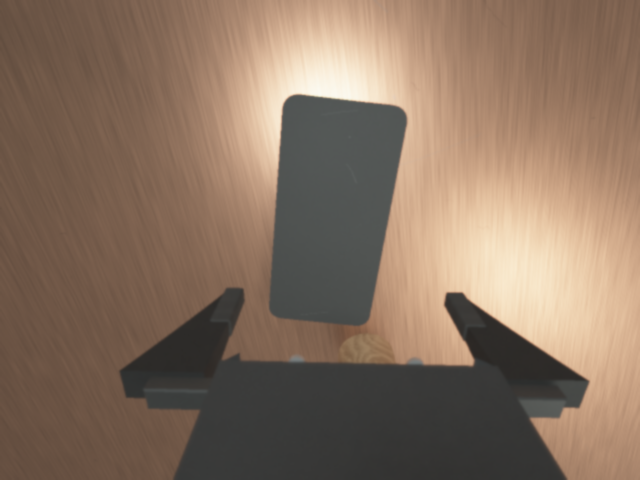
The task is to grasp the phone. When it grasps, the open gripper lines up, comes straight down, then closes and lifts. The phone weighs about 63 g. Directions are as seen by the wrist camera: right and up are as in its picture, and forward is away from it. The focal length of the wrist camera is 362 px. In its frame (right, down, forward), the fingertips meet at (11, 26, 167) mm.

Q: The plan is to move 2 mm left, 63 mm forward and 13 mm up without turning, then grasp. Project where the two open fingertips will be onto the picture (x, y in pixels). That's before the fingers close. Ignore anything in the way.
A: (261, 258) and (406, 261)

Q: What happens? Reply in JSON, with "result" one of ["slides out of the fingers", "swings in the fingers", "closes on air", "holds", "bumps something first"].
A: {"result": "holds"}
